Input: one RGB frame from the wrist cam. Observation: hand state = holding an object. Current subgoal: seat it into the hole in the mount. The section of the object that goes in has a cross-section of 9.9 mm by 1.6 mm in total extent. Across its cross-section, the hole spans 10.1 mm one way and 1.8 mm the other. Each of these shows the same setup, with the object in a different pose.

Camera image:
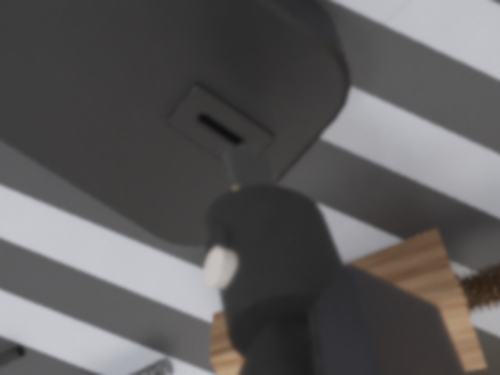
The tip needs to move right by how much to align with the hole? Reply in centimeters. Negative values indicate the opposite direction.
-0.47

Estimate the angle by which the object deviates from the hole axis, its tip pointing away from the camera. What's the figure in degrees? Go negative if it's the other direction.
-8.3

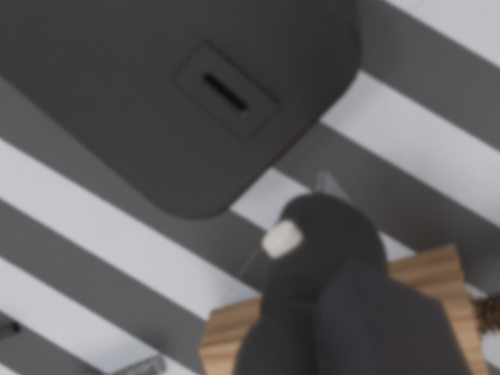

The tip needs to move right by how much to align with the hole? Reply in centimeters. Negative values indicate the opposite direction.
-2.38

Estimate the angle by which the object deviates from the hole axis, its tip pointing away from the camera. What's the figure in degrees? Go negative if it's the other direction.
-3.0

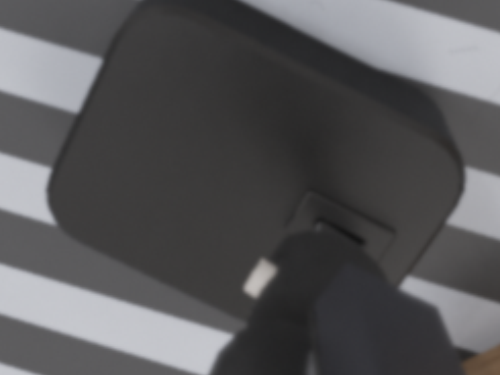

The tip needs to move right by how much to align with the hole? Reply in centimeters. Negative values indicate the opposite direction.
-0.01

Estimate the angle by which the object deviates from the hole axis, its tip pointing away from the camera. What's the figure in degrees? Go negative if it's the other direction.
9.7

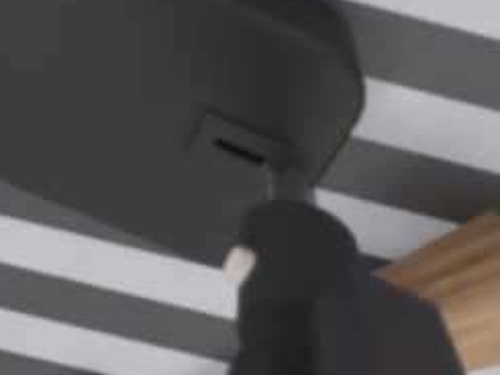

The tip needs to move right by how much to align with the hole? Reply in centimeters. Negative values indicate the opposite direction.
-0.95

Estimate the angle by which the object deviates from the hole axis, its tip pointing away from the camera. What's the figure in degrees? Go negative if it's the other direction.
2.7

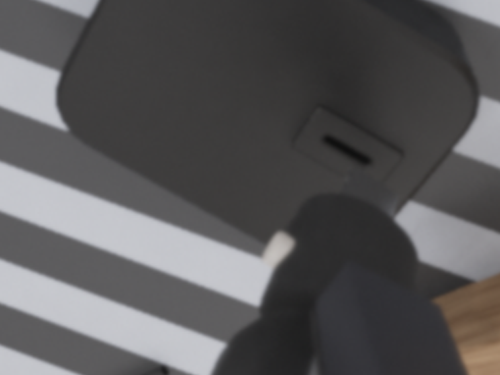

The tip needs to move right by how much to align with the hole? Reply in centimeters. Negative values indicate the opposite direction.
-0.45

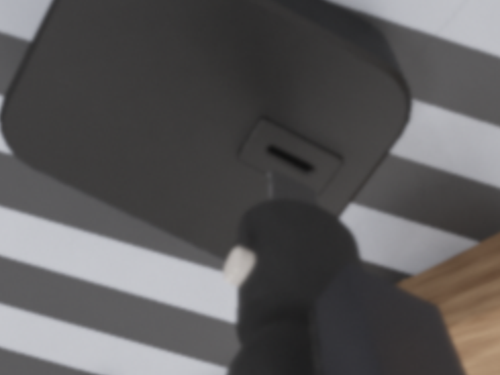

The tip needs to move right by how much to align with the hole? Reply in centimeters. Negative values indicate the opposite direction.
0.00

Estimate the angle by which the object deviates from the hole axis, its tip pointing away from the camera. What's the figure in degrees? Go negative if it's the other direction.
0.0

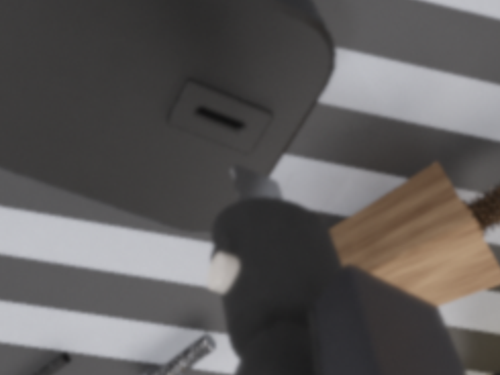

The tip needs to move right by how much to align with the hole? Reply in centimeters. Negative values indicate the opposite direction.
-0.42

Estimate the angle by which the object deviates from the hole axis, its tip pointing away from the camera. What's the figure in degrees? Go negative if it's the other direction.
0.8

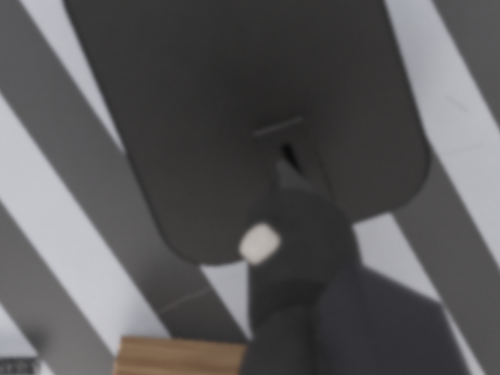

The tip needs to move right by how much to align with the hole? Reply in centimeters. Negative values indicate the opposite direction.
0.00

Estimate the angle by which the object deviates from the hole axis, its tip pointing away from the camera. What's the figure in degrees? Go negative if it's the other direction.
-6.5
